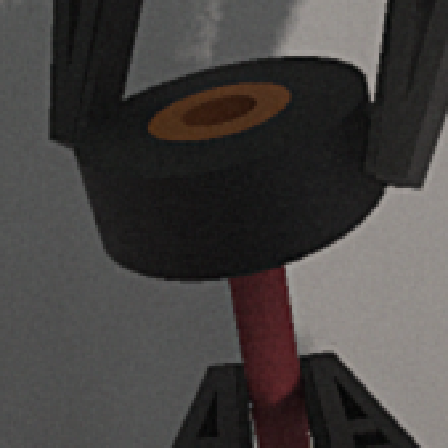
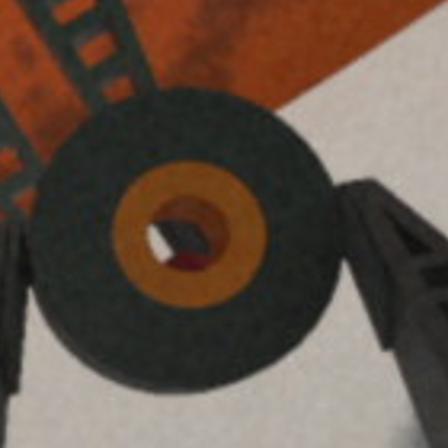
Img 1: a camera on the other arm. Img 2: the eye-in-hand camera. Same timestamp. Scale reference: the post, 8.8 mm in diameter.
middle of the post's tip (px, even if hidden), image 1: (248, 220)
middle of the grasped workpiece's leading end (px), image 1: (244, 208)
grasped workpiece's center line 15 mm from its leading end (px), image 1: (219, 113)
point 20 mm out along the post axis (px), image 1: (229, 95)
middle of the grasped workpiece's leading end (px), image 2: (174, 254)
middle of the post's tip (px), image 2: (186, 280)
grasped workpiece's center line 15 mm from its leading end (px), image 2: (189, 234)
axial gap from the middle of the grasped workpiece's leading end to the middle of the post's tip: 4.0 mm
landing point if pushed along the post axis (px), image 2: (173, 258)
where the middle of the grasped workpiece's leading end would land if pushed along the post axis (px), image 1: (248, 232)

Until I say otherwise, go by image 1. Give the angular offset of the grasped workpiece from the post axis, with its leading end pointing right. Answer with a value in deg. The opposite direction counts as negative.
5

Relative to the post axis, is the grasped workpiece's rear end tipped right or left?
left

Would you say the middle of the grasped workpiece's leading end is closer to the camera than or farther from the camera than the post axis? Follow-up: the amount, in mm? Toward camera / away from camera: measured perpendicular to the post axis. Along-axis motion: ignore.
closer, 3.7 mm

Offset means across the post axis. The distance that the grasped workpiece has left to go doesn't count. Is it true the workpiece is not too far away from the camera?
Yes

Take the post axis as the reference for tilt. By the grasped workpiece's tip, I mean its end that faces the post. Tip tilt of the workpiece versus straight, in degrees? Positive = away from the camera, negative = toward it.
-3°

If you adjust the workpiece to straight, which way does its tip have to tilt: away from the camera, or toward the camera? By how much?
Away from the camera, 3 degrees
